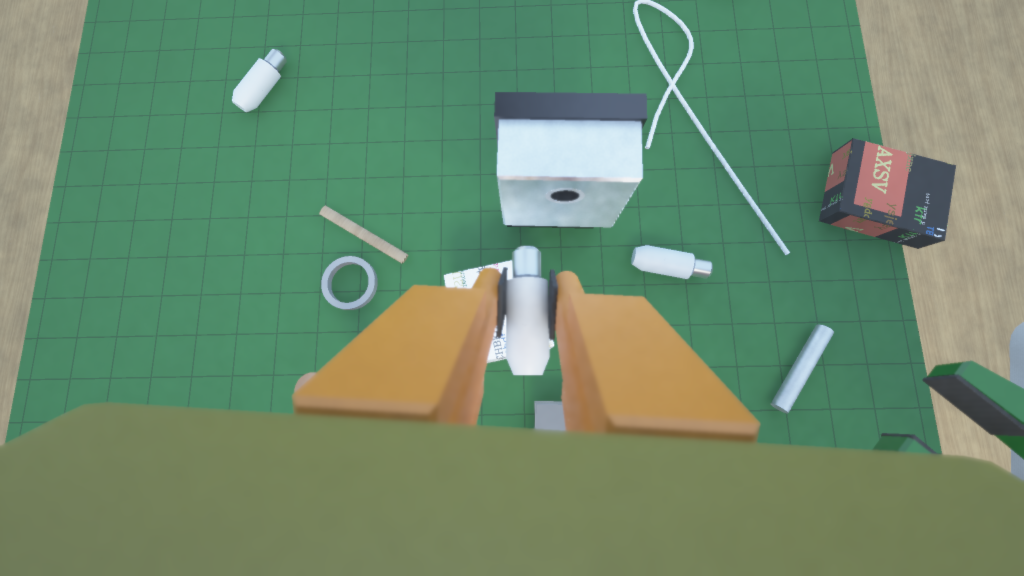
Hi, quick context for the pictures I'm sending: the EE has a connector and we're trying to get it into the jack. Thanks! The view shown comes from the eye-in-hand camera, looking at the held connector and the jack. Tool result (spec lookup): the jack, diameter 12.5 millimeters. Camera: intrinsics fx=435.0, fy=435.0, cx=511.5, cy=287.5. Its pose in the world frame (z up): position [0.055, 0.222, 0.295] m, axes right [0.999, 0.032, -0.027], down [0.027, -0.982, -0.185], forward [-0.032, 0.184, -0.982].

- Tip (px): [526, 249]
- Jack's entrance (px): [564, 195]
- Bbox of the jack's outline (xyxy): [550, 190, 579, 201]
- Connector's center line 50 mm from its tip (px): [527, 371]
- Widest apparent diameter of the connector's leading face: 20 px
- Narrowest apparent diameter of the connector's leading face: 6 px
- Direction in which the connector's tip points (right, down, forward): [0.00, -0.98, 0.21]
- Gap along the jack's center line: 24.5 mm
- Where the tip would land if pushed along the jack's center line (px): [527, 193]
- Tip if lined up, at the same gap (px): [564, 251]
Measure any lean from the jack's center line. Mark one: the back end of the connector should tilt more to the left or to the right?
left
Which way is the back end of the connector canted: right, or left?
It's canted right.
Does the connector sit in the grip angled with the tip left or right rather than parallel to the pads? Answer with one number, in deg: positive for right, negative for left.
-4
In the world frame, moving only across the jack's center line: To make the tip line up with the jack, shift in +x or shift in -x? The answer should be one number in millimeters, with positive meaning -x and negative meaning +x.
-15.9
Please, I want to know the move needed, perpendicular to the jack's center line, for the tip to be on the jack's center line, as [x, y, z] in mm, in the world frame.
[15.9, 0.0, -1.8]
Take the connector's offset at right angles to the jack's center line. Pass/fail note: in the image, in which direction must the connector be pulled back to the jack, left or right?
Right
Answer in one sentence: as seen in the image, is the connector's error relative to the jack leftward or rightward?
Its error is leftward.
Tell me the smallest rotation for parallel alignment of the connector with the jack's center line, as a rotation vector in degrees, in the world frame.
[1, 0, -2]
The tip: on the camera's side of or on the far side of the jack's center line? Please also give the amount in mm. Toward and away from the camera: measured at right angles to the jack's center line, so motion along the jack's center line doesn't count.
Camera's side, 2.5 mm
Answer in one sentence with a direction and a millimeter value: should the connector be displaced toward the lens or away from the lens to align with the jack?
It should be displaced 2.5 mm away from the lens.
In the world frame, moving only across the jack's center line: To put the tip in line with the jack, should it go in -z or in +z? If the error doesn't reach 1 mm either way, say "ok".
-z
